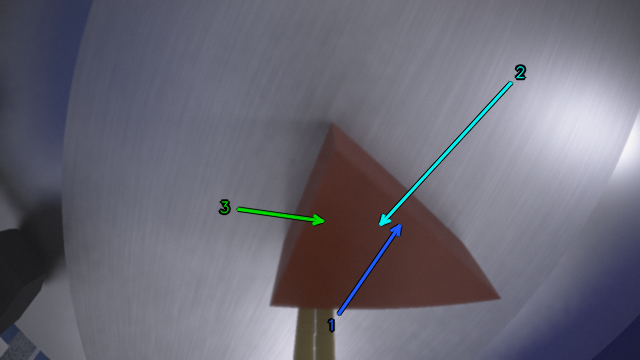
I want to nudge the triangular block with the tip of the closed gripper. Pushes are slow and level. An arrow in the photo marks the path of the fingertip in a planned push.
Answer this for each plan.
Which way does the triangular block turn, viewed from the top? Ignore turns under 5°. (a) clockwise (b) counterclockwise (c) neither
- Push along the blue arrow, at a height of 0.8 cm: b
